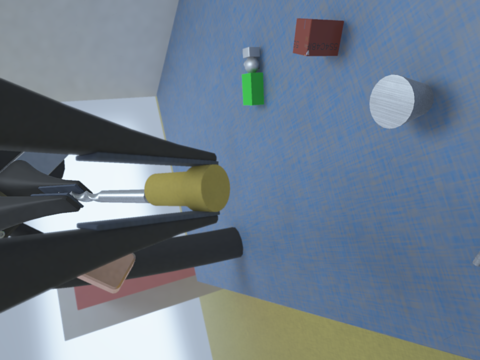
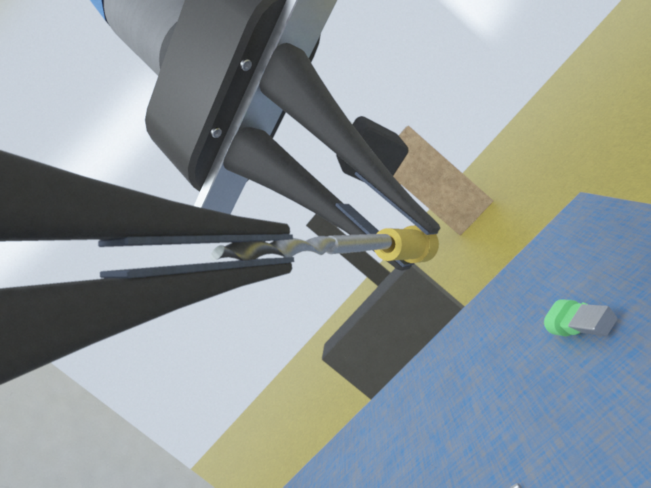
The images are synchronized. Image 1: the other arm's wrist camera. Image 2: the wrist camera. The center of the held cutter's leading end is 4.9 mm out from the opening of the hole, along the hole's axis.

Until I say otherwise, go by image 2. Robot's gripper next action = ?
Swing the held cutter's back end 2° up in the image and 2° away from the camera, pivoting on its leading end. Move the held cutter 1.0 mm down in the image and 2.4 mm away from the camera. Then guide it straight in.

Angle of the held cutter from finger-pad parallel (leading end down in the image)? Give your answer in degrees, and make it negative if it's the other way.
-1
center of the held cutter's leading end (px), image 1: [150, 196]
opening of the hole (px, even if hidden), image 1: [157, 189]
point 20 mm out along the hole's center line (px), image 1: [121, 190]
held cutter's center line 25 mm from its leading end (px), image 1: [111, 196]
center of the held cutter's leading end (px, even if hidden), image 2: [385, 241]
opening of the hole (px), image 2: [387, 244]
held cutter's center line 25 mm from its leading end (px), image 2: [342, 244]
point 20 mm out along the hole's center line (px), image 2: [353, 244]
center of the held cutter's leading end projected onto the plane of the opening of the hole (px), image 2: [393, 241]
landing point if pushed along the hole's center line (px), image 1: [159, 196]

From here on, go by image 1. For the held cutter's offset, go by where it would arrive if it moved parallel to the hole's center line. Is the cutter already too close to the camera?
No

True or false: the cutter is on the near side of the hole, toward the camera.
False

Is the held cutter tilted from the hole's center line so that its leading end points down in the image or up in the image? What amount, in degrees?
0°

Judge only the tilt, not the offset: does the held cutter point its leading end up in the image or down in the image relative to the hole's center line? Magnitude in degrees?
0°
